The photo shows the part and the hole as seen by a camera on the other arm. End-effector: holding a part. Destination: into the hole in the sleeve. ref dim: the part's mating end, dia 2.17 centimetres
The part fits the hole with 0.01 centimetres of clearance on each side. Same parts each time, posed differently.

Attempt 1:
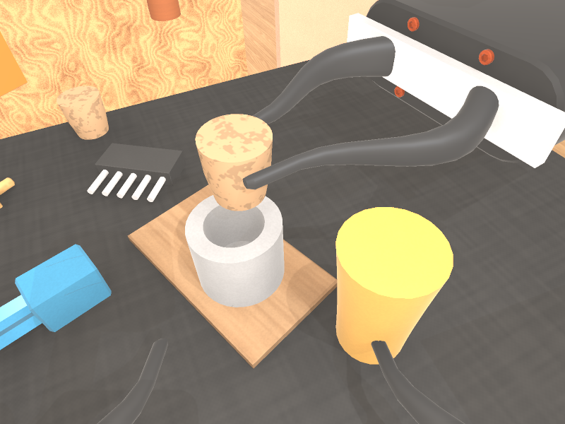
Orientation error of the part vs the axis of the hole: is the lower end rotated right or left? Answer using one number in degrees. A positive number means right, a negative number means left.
-1.5
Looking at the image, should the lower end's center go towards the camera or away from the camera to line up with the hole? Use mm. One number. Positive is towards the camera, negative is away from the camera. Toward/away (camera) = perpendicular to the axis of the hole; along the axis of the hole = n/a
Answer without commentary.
4.3

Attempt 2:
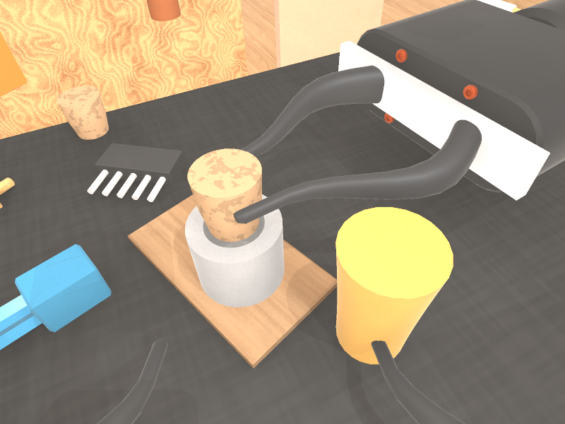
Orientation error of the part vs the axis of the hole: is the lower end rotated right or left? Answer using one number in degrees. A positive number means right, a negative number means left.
0.0
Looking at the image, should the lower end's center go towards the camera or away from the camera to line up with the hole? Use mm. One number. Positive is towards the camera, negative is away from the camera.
0.0

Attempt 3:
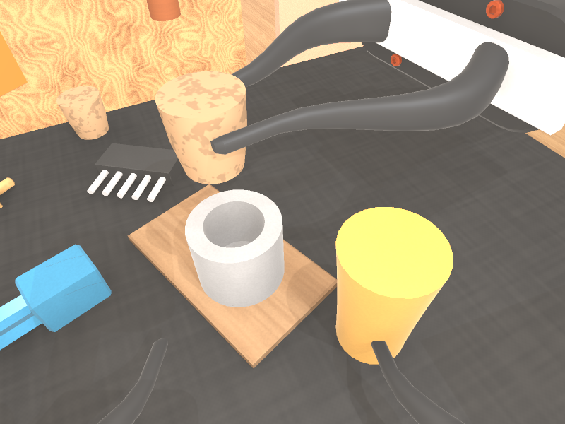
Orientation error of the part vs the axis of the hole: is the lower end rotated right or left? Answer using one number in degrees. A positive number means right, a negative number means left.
0.0
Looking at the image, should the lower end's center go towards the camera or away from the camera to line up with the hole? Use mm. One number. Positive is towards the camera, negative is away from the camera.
-1.1

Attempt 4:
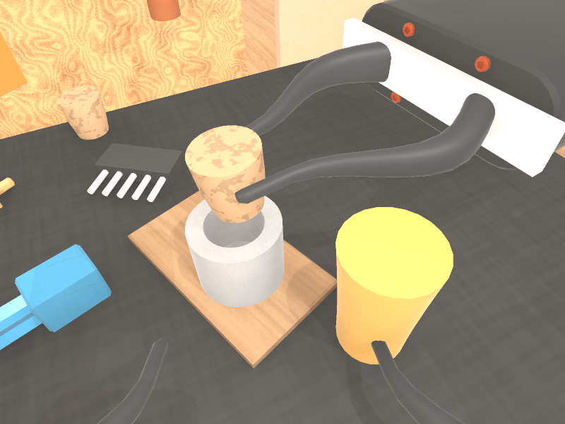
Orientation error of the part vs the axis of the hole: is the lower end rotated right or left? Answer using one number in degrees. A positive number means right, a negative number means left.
5.0
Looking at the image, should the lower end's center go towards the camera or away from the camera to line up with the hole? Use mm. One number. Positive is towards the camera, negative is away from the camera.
0.9

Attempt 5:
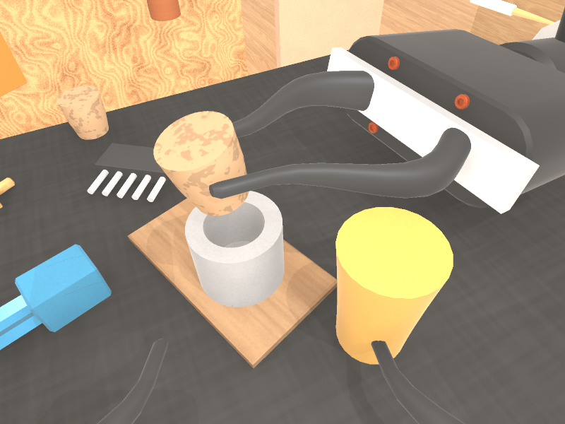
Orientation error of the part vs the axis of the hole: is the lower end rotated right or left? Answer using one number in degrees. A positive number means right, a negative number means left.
12.2
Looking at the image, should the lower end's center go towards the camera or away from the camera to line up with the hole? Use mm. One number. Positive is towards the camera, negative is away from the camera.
-2.0

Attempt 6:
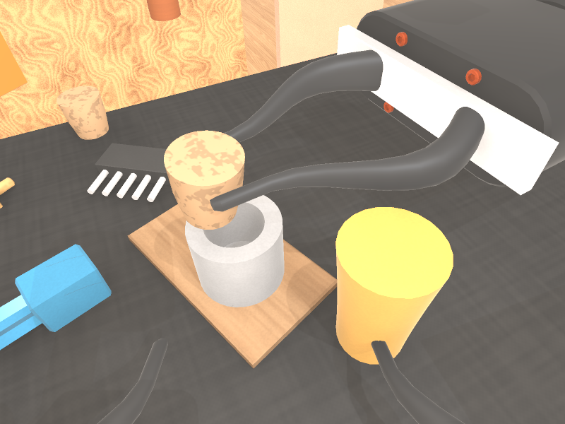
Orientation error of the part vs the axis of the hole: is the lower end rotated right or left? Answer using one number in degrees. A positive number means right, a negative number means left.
-4.7

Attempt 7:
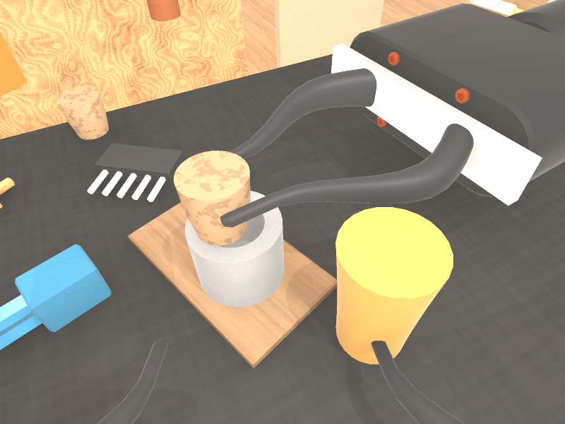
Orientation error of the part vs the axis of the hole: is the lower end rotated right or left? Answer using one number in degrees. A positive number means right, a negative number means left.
-0.7
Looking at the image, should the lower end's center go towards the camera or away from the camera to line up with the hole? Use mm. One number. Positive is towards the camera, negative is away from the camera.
-1.6

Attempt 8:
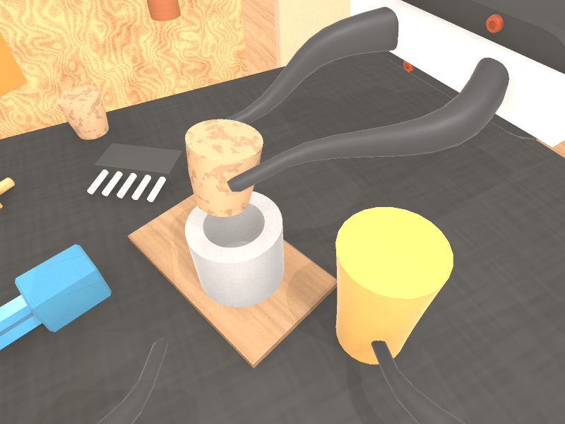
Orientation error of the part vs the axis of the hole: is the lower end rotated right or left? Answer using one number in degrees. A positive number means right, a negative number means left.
-9.8
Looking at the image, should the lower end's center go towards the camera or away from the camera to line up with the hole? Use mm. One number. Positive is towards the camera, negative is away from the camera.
1.9
